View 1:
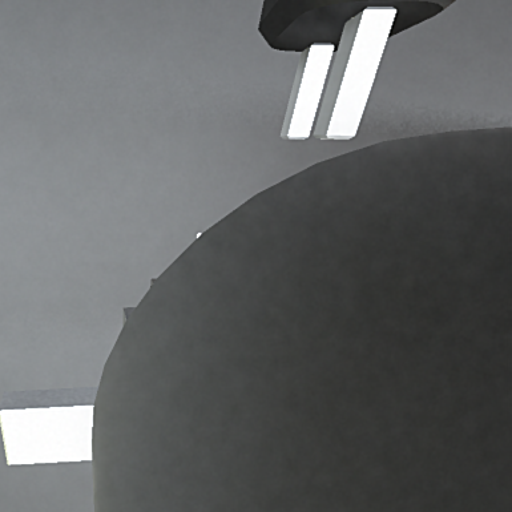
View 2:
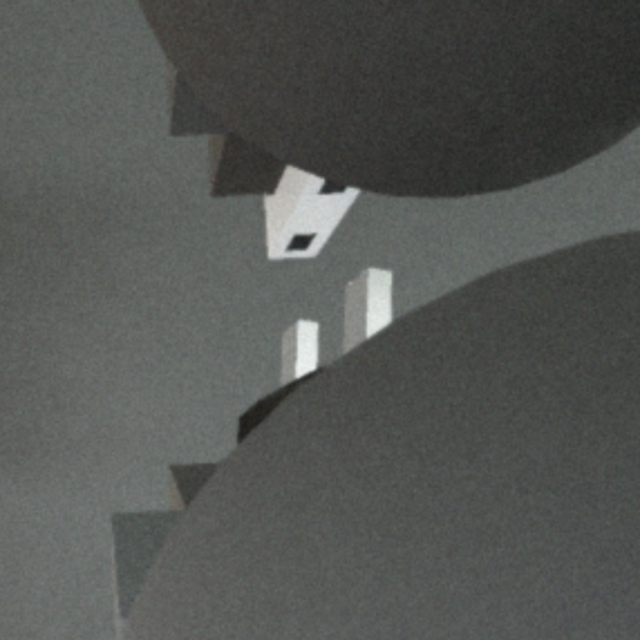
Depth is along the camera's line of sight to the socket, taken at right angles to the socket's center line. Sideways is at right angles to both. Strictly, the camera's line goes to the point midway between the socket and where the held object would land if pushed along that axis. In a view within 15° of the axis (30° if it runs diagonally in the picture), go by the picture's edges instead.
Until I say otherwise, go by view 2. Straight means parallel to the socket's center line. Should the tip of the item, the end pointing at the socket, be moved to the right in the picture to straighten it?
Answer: No
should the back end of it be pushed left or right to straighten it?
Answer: right
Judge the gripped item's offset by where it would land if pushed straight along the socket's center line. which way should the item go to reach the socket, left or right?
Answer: left
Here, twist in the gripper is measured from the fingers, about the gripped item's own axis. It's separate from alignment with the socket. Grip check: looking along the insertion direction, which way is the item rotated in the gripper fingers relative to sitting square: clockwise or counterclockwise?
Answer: Clockwise
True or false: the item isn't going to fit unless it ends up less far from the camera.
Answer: False
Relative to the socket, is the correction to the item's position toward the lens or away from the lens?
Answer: Away from the lens
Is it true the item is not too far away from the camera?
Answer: Yes
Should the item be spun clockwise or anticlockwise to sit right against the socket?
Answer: anticlockwise
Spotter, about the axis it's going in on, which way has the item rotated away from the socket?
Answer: Clockwise
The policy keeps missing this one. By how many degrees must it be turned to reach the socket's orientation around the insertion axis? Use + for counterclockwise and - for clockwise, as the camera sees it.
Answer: 11°
